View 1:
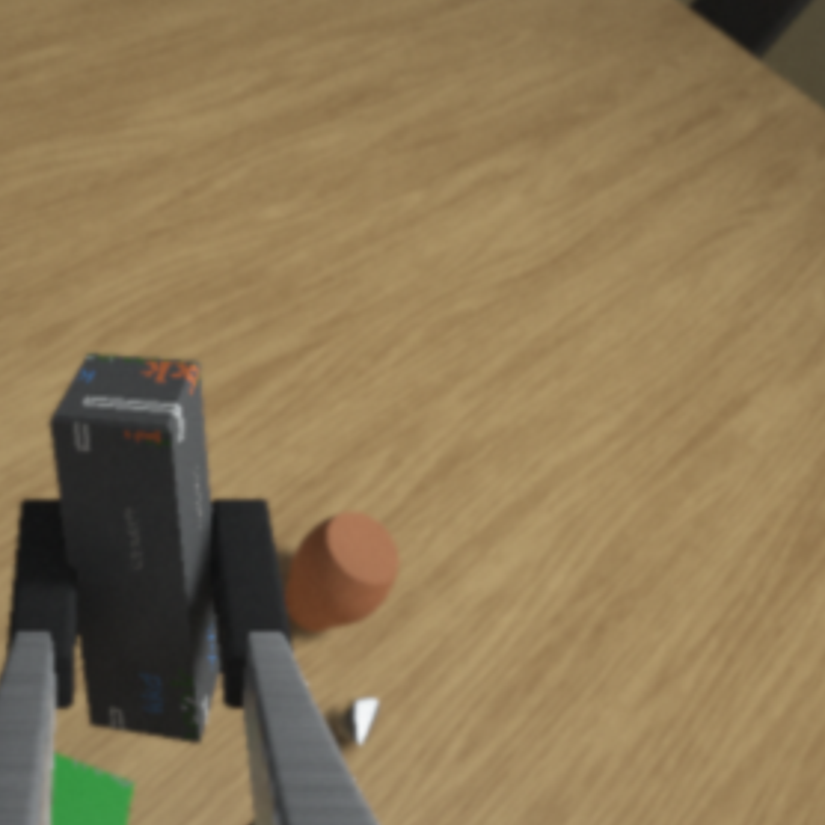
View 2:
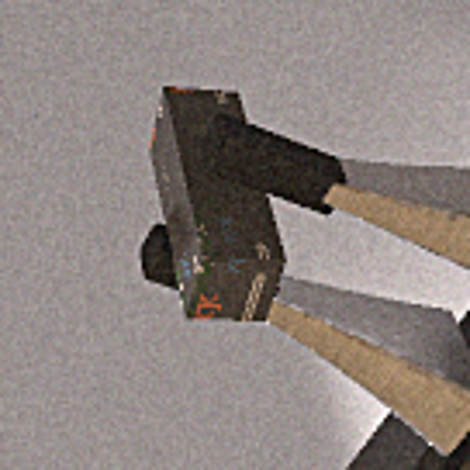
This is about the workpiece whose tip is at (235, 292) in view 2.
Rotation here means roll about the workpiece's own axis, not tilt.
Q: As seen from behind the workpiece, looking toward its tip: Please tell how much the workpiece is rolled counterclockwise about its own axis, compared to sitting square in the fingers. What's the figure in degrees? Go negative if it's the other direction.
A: -17

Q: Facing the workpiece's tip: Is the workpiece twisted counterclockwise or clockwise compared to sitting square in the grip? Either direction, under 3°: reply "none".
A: counterclockwise
